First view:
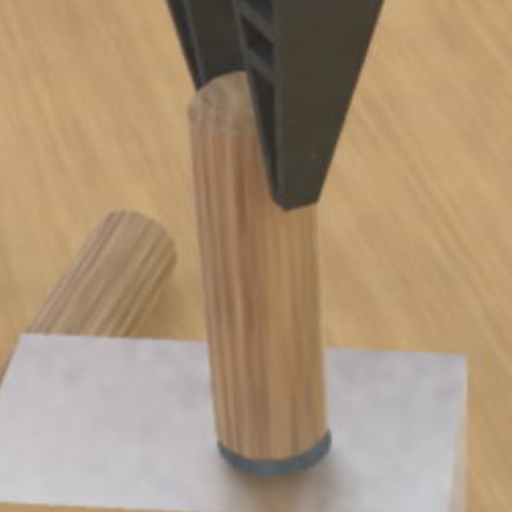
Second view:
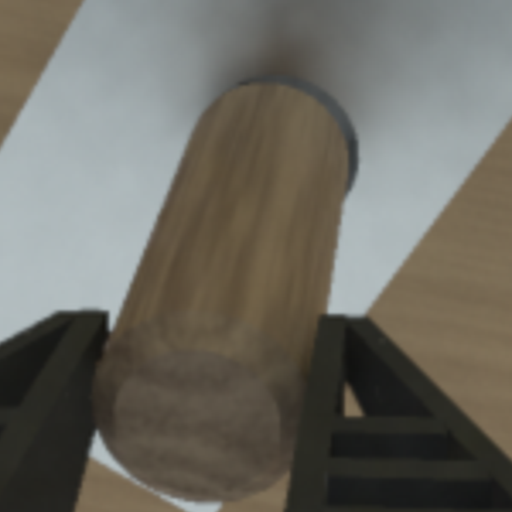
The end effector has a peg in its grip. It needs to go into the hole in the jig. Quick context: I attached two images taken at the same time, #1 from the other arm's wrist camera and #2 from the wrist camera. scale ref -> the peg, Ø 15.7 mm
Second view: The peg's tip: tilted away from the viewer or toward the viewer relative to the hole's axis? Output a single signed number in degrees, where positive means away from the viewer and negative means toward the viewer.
0
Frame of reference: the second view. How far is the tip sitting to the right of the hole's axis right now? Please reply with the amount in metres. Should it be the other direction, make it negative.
-0.0008
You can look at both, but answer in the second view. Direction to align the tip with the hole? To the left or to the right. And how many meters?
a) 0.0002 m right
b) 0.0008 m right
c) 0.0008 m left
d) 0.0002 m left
b
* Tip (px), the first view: (272, 436)
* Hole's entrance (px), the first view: (274, 440)
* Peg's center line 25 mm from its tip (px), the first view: (261, 284)
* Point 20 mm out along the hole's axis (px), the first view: (267, 321)
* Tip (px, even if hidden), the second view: (270, 155)
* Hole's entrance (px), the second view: (278, 155)
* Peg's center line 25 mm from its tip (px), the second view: (241, 259)
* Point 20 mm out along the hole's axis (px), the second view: (260, 234)
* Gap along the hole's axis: 0.0002 m
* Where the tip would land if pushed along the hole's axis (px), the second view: (270, 154)
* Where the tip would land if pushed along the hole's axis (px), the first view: (272, 437)
